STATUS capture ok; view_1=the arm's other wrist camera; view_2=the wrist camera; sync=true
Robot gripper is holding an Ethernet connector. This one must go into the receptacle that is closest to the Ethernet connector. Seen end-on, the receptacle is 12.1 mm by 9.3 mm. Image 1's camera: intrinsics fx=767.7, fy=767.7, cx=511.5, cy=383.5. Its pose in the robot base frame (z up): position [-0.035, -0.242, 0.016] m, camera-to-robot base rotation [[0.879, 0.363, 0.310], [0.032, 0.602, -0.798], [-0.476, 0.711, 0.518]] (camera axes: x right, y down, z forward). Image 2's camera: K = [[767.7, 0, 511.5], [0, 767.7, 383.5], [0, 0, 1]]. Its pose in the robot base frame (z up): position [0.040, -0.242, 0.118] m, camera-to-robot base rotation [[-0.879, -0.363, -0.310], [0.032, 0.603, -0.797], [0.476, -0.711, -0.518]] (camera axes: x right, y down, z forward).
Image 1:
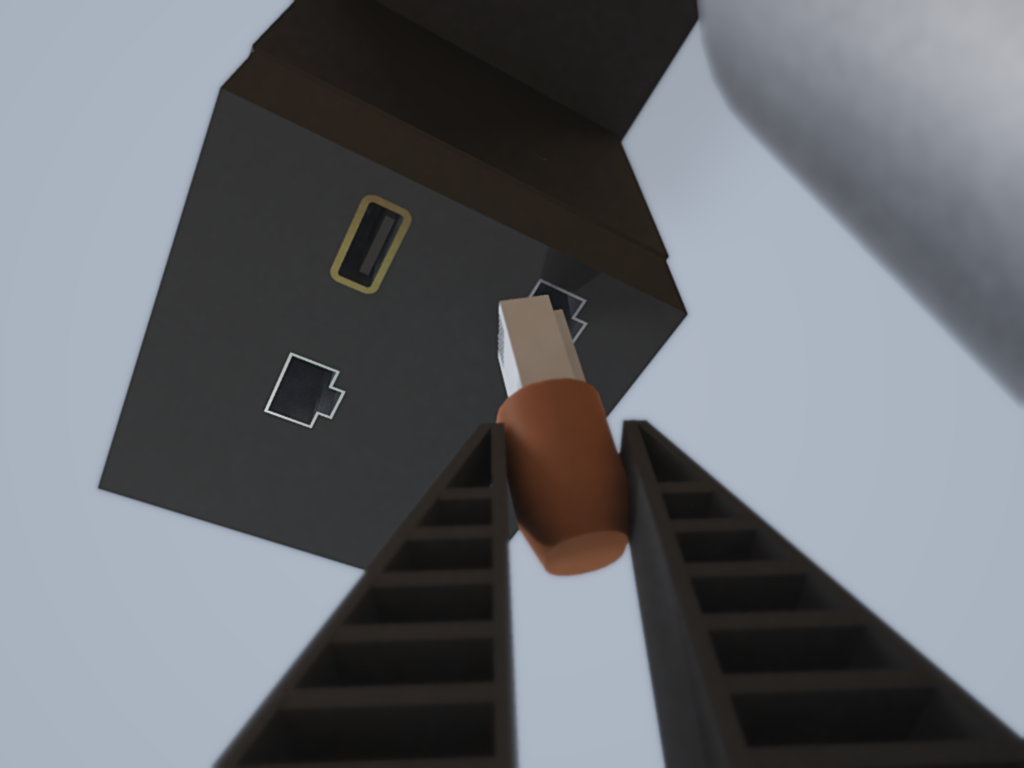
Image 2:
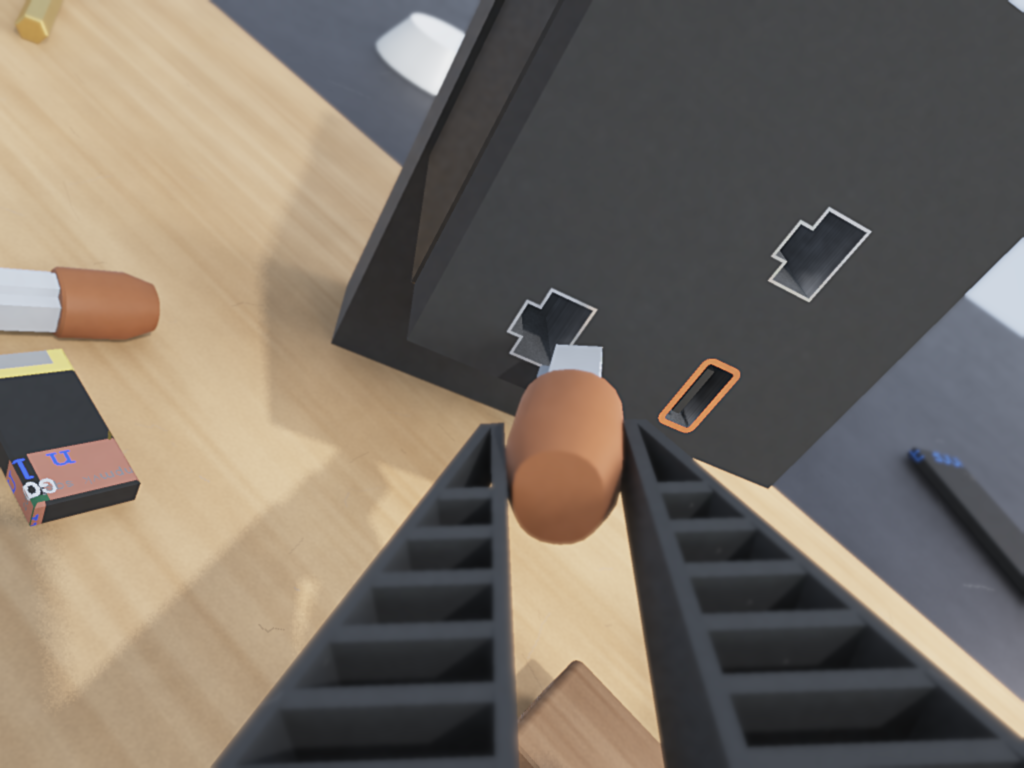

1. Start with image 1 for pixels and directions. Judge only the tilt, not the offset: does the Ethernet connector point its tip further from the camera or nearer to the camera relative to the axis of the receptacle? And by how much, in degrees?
17° nearer
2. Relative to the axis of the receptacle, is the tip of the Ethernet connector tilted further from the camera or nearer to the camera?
Nearer
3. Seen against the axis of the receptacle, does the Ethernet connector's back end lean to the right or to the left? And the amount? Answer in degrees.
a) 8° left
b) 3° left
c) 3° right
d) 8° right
d
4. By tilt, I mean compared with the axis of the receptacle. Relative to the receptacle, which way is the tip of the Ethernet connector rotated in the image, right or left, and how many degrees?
Left, 8 degrees
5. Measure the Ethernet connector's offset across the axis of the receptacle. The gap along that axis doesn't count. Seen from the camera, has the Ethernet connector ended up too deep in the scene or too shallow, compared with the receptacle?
Too shallow
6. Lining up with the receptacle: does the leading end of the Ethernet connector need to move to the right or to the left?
Right
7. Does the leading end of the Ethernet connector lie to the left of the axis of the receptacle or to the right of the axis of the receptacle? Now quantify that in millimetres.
3 mm left
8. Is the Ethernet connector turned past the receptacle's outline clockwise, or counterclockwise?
counterclockwise
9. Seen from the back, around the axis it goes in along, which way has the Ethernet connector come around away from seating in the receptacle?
Counterclockwise
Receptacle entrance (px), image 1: (541, 322)
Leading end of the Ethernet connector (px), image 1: (521, 325)
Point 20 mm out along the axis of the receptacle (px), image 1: (551, 406)
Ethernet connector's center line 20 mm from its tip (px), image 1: (555, 446)
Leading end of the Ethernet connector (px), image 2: (577, 382)
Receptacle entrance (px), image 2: (552, 331)
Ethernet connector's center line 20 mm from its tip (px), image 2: (567, 440)
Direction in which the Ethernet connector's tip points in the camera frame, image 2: [0.14, -0.35, 0.93]
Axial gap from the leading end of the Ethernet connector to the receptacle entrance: 7 mm
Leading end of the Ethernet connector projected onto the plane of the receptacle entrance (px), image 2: (572, 354)
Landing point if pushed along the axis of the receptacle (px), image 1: (519, 298)
